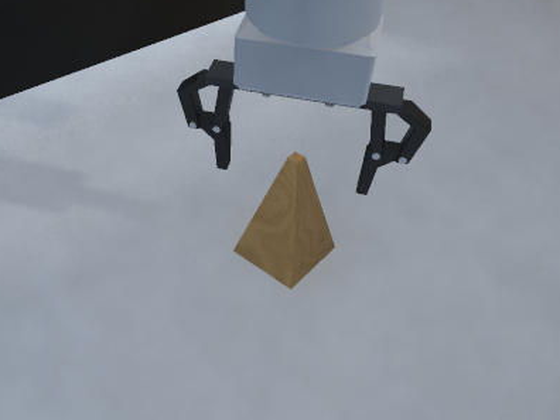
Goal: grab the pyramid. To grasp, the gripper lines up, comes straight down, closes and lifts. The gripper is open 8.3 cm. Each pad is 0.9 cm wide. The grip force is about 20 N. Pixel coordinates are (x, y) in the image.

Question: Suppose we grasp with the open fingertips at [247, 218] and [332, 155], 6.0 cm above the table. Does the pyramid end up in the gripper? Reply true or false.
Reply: true
